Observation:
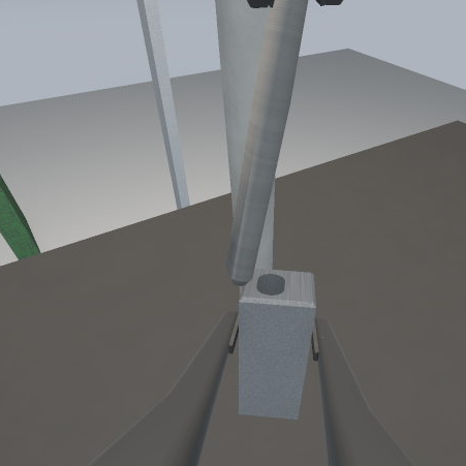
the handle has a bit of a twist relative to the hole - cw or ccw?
ccw
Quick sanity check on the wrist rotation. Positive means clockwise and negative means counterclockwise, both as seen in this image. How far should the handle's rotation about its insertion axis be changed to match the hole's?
17.5°
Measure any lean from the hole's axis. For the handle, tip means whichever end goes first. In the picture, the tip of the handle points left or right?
left
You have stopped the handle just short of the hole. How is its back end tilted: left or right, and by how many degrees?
Right, 9.3°
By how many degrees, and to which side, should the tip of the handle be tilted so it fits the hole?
9.3° to the right
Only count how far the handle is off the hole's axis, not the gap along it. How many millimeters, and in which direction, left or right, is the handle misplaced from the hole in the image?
13.6 mm, left
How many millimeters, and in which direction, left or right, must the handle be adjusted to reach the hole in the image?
13.6 mm, right
